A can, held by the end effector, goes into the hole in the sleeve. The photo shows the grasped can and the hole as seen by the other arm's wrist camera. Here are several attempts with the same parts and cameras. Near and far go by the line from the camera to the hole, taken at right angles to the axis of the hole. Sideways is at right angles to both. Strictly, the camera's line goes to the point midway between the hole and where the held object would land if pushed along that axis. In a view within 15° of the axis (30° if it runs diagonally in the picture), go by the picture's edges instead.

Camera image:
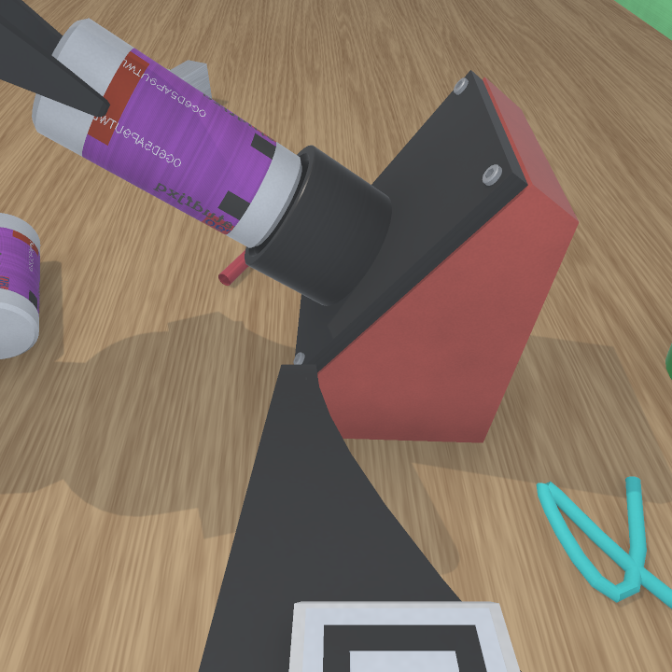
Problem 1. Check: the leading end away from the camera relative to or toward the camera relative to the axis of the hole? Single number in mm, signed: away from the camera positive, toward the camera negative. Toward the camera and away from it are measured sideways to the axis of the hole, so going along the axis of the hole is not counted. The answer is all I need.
0.0

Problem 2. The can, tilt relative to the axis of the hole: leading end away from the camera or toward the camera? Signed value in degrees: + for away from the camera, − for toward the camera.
0

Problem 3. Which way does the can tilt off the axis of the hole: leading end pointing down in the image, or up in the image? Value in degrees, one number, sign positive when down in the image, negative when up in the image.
0

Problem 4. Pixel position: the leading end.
[277, 204]

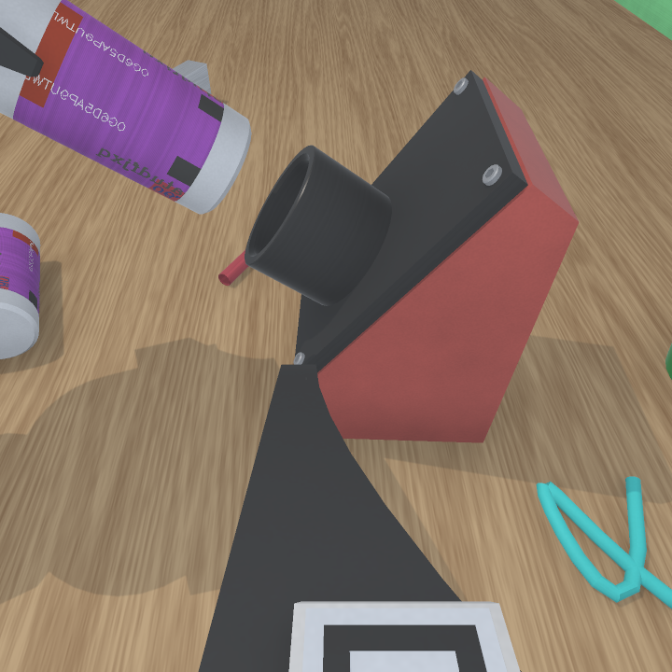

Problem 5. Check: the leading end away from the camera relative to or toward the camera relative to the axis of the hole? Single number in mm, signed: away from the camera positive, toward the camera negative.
+5.3

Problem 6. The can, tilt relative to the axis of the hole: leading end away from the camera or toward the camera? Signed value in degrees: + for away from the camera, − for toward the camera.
+9

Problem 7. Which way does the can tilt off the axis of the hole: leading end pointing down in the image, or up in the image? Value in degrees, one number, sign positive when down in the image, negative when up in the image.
-1

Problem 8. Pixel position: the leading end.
[226, 169]

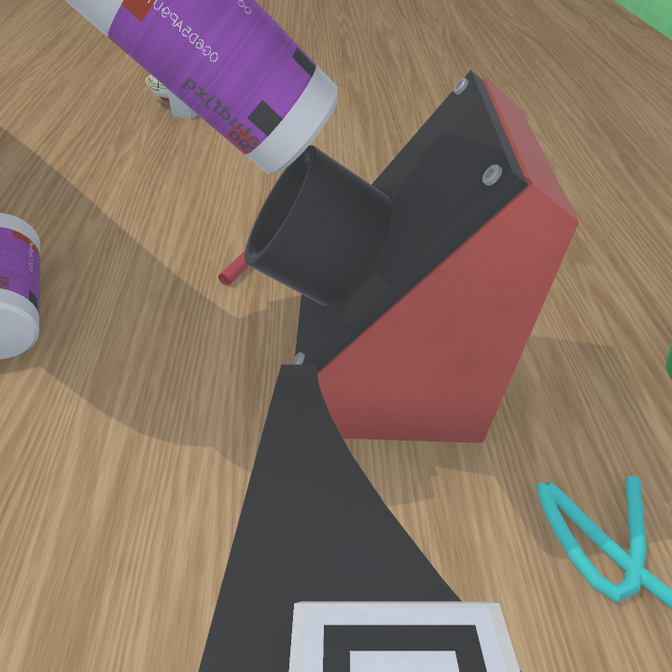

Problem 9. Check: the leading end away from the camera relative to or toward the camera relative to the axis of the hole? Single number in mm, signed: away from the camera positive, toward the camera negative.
-2.9

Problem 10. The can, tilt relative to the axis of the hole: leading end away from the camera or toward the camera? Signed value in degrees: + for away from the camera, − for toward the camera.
+2

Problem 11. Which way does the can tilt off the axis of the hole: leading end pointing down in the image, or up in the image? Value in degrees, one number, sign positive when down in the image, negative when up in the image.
+9

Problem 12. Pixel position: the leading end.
[303, 133]

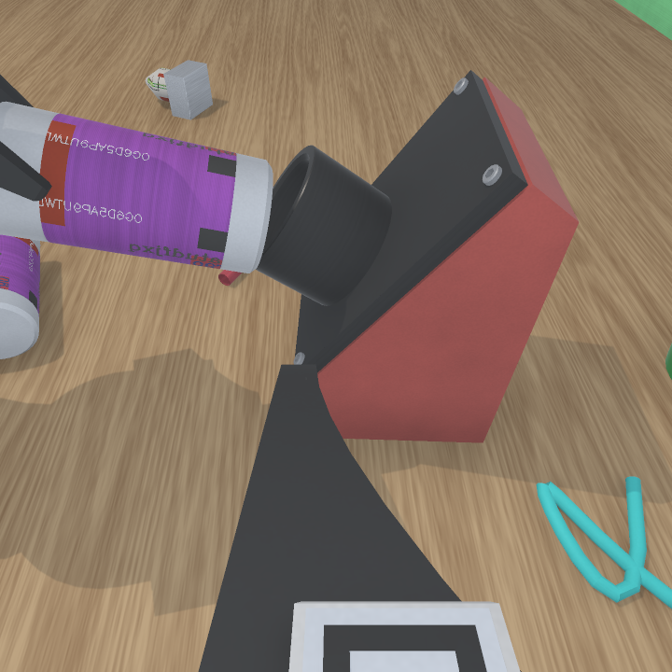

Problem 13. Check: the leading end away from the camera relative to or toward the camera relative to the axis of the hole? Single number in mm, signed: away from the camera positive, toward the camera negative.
-18.3

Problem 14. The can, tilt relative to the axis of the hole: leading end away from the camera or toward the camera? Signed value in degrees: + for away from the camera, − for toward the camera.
-3

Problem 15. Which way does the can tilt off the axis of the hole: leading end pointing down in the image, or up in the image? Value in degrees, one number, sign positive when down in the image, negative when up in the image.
-19

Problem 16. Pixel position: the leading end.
[262, 218]

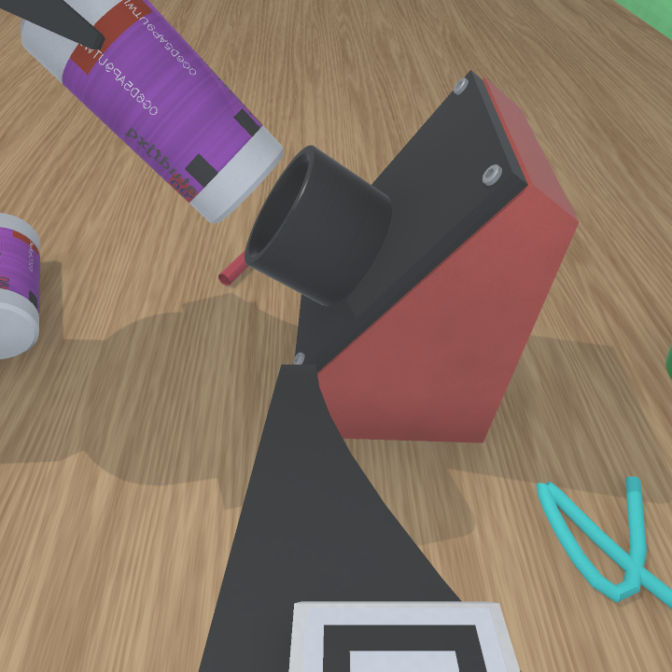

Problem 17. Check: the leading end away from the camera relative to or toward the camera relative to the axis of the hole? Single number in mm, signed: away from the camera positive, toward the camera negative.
+0.6

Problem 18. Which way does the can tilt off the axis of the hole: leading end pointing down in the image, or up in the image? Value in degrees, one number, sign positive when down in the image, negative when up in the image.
+15

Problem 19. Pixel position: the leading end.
[250, 189]

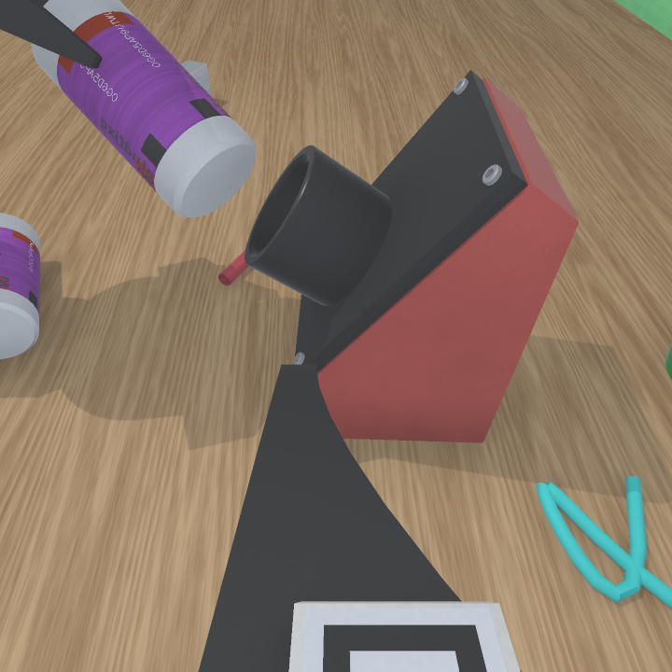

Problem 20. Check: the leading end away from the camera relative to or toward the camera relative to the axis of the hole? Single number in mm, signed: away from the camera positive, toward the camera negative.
+1.8

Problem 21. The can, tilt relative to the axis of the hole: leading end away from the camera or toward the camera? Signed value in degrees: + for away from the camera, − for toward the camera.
-31

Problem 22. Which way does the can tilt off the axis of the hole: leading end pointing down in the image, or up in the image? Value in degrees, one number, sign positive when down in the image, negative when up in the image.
+15

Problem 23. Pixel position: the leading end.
[219, 182]

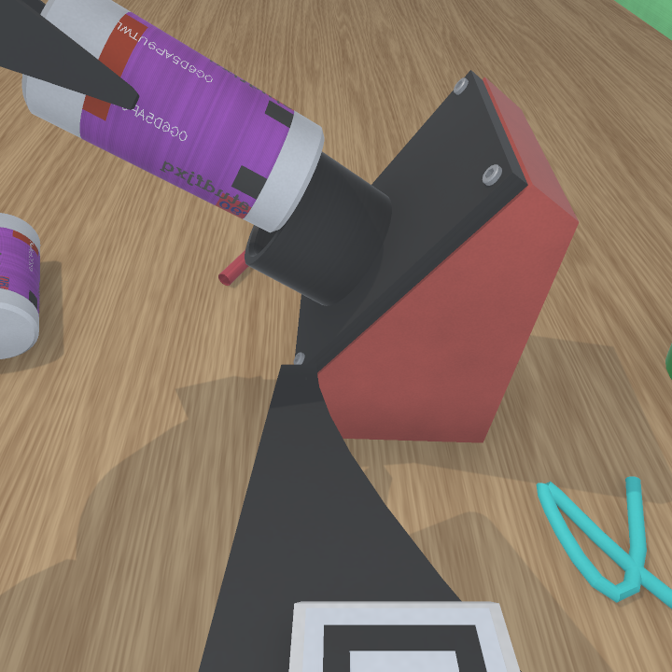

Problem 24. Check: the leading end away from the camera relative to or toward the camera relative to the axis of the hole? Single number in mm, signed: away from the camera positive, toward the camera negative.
-21.0

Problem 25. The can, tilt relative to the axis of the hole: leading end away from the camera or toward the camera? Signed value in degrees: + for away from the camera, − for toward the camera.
-3

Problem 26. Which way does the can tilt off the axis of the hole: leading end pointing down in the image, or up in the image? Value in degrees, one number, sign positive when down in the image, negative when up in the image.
-3

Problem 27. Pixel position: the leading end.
[298, 183]

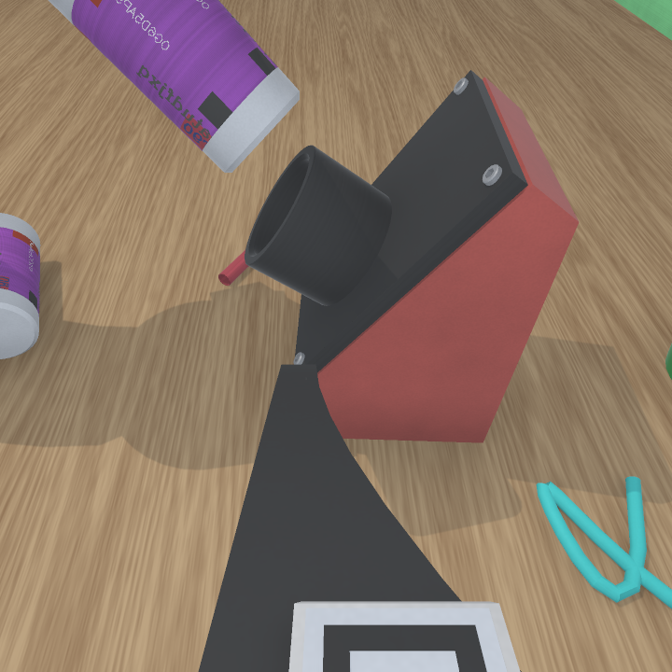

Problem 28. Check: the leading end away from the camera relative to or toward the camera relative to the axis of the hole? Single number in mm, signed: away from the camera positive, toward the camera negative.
-0.9

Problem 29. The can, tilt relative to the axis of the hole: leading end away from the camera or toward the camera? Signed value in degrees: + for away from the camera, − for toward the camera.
-7

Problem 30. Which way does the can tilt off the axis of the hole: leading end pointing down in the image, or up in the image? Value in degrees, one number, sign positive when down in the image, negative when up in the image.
+14

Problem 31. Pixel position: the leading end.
[265, 136]
